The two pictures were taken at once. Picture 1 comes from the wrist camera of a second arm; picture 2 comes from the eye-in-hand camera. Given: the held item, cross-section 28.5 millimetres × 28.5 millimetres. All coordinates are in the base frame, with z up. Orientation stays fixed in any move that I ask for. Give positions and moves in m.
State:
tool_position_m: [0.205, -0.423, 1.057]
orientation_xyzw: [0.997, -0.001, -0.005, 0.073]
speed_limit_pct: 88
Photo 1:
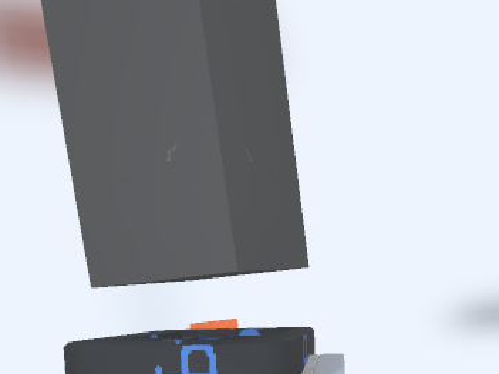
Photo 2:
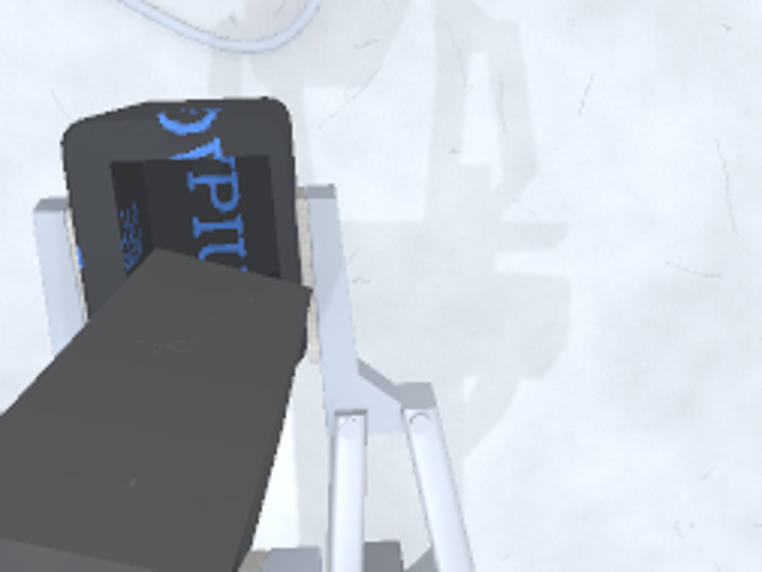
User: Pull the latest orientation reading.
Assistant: [0.997, -0.001, -0.005, 0.073]
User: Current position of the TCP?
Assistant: [0.205, -0.423, 1.057]
